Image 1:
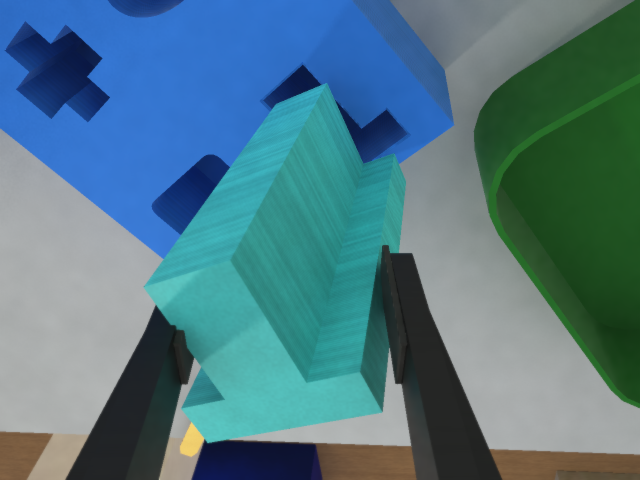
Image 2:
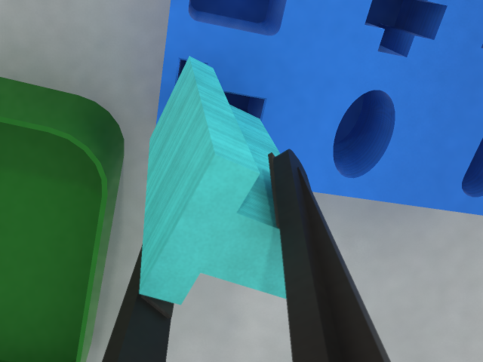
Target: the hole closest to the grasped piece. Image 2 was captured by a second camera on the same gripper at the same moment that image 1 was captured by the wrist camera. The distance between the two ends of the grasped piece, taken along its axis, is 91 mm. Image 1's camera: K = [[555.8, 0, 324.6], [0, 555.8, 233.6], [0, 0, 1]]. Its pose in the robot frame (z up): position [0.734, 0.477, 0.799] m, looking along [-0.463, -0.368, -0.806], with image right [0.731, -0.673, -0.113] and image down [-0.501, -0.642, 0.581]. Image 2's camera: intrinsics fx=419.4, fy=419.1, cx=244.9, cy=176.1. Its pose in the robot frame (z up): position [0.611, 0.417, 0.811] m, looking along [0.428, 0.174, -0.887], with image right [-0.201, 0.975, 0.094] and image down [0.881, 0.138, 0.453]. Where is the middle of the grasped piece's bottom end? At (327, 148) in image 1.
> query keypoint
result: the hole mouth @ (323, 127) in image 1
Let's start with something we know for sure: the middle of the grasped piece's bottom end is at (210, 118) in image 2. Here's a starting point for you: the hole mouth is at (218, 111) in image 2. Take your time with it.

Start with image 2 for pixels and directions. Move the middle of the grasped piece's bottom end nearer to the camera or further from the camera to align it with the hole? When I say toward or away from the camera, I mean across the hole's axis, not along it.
further

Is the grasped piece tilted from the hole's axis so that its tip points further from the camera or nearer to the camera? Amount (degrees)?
nearer, 1.1 deg

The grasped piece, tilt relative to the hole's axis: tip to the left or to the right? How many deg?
left, 4.5 deg

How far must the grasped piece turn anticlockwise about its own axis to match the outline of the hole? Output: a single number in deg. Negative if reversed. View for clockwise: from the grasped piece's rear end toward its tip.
17.2
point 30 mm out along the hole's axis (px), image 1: (311, 173)
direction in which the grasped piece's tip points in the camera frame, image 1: [0.17, -0.53, 0.83]
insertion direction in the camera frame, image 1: [0.11, -0.58, 0.81]
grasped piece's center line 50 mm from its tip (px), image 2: (227, 172)
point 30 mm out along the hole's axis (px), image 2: (220, 137)
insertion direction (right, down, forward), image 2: [-0.09, -0.45, 0.89]
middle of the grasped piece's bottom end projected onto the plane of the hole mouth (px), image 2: (210, 110)
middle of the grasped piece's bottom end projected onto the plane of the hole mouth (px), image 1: (330, 134)
